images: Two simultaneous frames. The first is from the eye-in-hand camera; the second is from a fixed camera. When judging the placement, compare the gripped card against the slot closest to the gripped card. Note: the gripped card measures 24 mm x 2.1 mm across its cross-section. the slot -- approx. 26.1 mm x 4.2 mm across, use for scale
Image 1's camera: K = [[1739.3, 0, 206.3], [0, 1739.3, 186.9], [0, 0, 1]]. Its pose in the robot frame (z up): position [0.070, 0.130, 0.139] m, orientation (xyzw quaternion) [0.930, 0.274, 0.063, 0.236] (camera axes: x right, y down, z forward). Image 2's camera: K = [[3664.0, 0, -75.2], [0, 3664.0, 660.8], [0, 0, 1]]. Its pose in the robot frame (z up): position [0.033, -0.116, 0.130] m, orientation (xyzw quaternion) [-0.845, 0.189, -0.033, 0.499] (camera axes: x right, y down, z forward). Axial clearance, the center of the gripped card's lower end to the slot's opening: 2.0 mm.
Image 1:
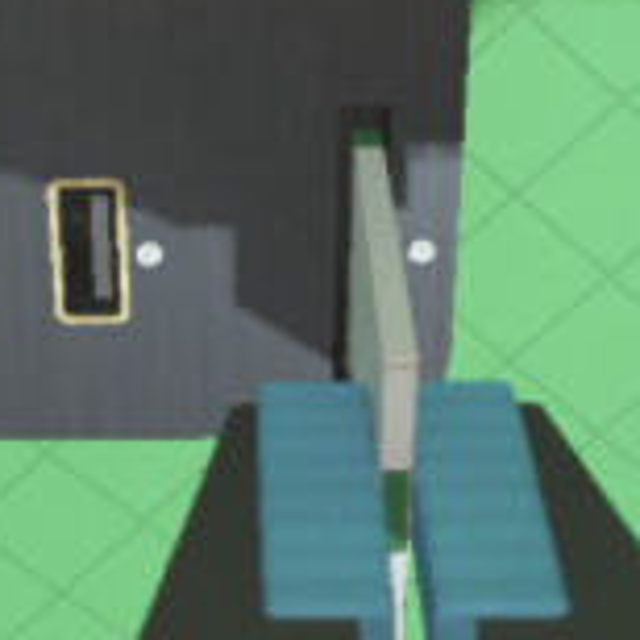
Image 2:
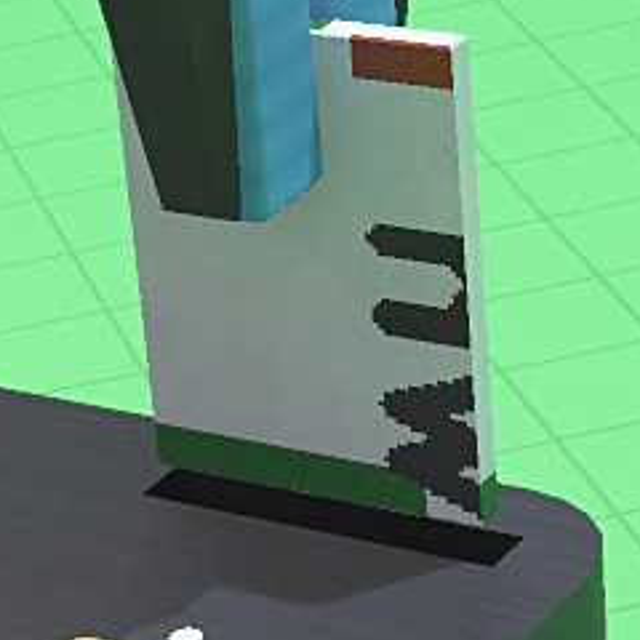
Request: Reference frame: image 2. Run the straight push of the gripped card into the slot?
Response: Yes. It's lined up and straight, so guide it straight in.
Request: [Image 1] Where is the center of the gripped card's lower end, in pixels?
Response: [362, 262]
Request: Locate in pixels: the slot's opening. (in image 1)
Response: [361, 250]
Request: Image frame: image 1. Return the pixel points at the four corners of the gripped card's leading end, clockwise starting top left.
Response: [352, 128], [379, 128], [371, 384], [345, 384]
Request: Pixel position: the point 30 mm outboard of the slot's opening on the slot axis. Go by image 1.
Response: [391, 478]
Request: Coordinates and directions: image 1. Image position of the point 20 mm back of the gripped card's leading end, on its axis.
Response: [380, 406]
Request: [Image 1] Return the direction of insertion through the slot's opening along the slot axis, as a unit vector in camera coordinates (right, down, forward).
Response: [0.01, -0.47, 0.88]
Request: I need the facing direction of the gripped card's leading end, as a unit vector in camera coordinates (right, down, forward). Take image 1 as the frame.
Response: [0.01, -0.47, 0.88]
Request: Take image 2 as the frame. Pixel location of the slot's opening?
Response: [328, 515]
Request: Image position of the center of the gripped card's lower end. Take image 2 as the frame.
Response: [324, 488]
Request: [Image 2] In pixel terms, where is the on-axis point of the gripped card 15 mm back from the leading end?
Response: [305, 277]
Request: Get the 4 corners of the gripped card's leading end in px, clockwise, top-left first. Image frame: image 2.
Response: [159, 464], [175, 450], [498, 514], [482, 529]
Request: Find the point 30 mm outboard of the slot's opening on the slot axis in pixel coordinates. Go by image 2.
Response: [289, 81]
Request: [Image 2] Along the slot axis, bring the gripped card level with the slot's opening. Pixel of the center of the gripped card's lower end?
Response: [327, 515]
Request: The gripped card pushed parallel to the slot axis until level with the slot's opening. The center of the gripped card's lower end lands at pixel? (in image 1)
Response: [360, 249]
